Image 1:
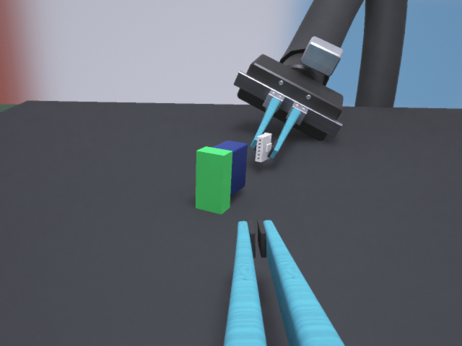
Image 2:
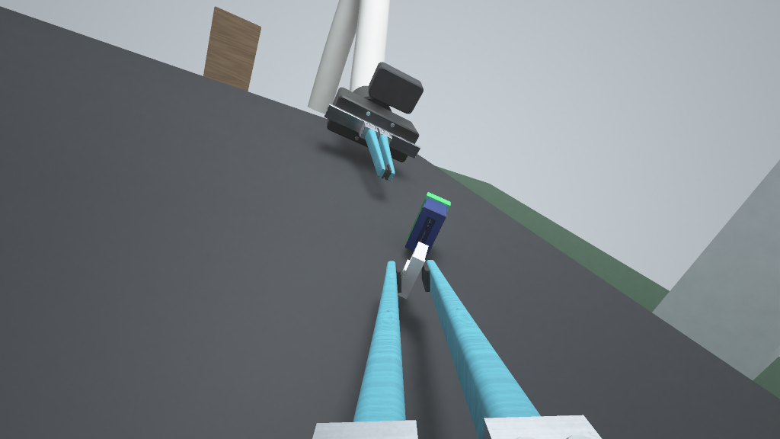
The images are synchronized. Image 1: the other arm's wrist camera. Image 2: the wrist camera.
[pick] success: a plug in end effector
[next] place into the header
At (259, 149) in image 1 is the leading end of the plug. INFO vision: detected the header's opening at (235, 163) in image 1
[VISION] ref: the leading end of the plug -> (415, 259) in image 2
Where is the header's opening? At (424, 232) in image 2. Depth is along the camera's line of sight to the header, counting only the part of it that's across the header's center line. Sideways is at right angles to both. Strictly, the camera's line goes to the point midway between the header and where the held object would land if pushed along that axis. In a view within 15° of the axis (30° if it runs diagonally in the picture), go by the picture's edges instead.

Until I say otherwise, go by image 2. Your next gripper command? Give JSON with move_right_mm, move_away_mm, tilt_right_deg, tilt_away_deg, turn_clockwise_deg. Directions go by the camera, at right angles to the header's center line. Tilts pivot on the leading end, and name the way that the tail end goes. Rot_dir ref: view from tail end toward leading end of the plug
{"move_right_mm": 0.0, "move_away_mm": -0.1, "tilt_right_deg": 0, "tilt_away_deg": -4, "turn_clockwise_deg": 0}
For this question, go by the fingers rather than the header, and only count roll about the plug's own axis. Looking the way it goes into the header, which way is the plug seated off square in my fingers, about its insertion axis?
Clockwise
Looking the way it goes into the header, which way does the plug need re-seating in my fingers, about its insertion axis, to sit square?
Counterclockwise
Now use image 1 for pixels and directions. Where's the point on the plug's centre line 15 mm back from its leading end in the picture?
(265, 146)
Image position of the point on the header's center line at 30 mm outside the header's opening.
(251, 153)
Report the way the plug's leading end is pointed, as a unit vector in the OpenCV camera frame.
[-0.42, 0.21, -0.88]
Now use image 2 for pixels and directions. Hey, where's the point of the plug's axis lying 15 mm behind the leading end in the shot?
(410, 274)
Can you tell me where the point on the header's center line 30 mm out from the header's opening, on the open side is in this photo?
(419, 248)
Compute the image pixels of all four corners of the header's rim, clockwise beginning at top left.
(427, 216), (436, 220), (422, 248), (414, 244)
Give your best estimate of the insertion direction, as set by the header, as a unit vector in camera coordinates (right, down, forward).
[0.21, -0.27, 0.94]
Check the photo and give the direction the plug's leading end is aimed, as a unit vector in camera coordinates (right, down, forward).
[0.23, -0.33, 0.92]
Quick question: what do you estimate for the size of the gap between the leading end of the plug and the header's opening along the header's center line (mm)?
45.8 mm
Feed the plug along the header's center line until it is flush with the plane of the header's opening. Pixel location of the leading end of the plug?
(424, 232)
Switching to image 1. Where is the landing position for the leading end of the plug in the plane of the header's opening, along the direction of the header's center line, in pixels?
(235, 163)
